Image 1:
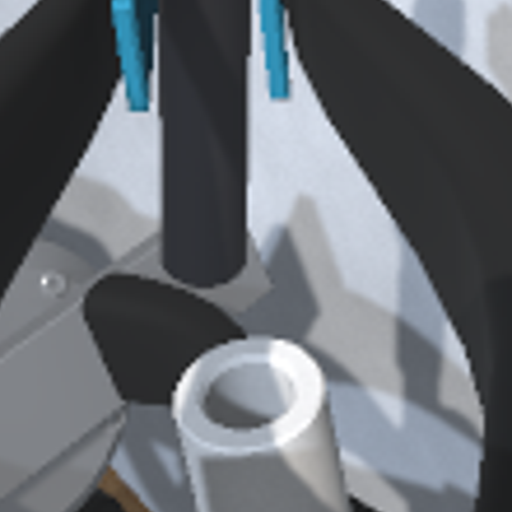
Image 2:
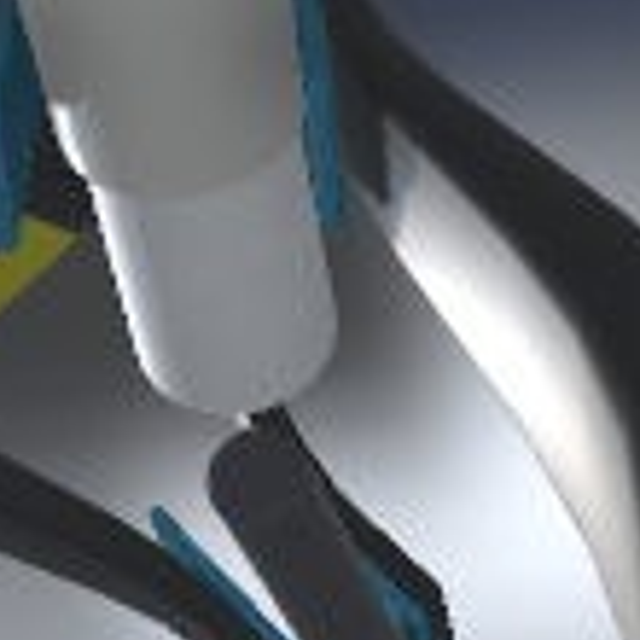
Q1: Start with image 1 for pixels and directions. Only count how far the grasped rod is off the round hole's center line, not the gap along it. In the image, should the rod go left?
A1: No

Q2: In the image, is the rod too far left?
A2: Yes

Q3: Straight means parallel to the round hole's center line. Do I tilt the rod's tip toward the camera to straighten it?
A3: Yes.

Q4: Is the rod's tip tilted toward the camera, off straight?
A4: No.

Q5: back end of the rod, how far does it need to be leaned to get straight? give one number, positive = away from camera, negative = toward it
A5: +3°

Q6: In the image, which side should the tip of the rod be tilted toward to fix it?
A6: Right

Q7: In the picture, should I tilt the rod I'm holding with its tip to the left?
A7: No

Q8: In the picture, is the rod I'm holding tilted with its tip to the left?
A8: Yes
